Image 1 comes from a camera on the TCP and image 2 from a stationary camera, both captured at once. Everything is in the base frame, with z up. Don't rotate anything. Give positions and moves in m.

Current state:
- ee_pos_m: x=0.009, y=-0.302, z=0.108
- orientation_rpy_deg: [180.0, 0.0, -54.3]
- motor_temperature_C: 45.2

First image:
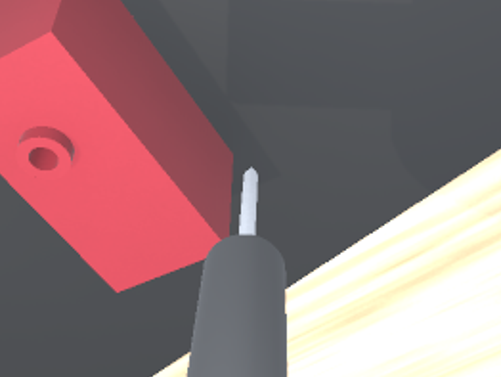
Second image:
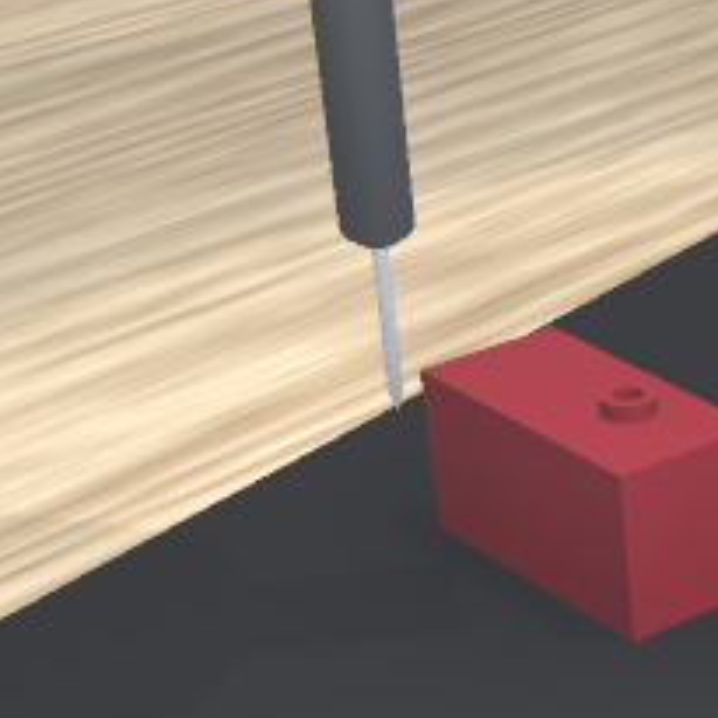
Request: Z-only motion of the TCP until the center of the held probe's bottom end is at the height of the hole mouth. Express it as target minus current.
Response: x=0.000, y=0.000, z=-0.001
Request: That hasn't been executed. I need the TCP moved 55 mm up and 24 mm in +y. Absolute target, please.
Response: x=0.009, y=-0.278, z=0.163
